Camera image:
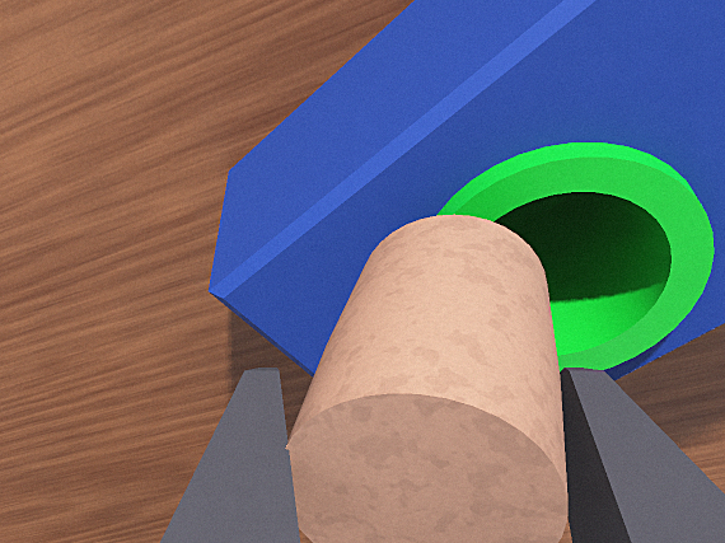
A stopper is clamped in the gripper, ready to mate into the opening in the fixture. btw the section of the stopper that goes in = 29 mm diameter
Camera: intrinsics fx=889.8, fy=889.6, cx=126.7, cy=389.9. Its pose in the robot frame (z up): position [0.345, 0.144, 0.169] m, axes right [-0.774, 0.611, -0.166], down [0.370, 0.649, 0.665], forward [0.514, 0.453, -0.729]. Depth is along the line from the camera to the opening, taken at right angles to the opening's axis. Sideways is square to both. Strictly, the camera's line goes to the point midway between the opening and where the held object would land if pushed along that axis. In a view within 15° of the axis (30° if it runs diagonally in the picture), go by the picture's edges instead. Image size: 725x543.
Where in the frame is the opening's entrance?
(559, 280)

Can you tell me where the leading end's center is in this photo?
(450, 293)

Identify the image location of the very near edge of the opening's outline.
(542, 197)

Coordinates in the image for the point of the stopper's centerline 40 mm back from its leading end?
(417, 487)

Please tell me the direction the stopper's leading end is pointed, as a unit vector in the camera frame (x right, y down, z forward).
[0.35, -0.63, 0.70]

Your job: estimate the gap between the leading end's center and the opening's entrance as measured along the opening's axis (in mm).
8.7 mm

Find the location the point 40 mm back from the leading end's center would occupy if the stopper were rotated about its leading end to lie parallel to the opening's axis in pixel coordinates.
(485, 502)

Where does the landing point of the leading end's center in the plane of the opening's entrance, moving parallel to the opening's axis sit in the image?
(444, 259)

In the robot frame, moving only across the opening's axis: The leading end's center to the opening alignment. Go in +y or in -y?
+y

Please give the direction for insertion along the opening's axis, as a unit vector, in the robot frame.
[0.00, 0.00, -1.00]

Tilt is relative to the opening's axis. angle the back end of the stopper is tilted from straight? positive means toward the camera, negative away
+5°

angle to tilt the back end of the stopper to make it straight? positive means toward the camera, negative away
-5°

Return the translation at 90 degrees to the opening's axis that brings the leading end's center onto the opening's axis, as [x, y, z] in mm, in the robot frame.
[-12.4, 12.0, 0.0]

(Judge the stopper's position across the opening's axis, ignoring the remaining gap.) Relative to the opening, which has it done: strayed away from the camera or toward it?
toward

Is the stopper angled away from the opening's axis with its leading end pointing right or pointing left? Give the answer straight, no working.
Right
